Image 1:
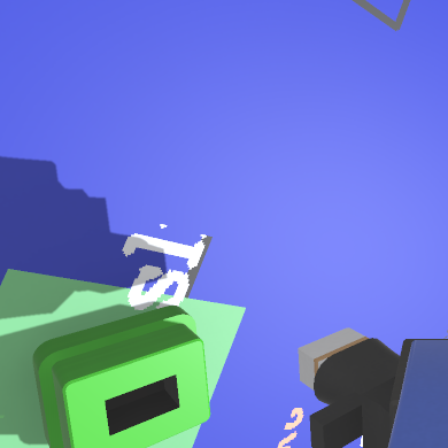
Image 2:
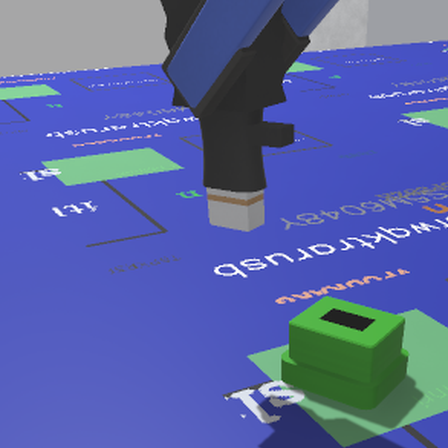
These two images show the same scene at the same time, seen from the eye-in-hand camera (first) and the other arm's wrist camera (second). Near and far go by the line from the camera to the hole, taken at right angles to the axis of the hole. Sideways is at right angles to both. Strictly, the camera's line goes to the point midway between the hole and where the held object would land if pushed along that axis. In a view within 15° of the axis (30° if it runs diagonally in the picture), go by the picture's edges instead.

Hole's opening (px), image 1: (144, 404)
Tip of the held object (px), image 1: (323, 352)
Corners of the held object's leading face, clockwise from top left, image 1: (298, 348), (346, 327), (347, 356), (299, 378)
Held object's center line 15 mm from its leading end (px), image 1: (370, 381)
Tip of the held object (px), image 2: (237, 224)
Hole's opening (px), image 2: (347, 319)
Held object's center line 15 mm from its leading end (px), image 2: (232, 158)
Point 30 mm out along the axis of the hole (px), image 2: (355, 198)
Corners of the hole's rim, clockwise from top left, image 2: (318, 318), (333, 308), (376, 320), (362, 331)
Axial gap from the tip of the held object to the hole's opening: 21.5 mm
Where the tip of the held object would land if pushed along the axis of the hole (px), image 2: (240, 305)
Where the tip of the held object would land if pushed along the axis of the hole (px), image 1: (273, 318)
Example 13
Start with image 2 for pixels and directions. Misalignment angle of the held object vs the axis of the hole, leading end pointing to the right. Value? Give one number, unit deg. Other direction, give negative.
2
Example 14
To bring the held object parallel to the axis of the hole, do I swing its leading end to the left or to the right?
Left
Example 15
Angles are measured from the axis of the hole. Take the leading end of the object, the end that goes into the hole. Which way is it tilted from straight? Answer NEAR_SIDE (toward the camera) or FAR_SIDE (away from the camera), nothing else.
NEAR_SIDE
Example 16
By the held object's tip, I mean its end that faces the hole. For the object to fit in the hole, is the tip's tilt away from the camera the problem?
No
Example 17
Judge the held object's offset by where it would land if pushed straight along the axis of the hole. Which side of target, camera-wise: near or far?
Far.
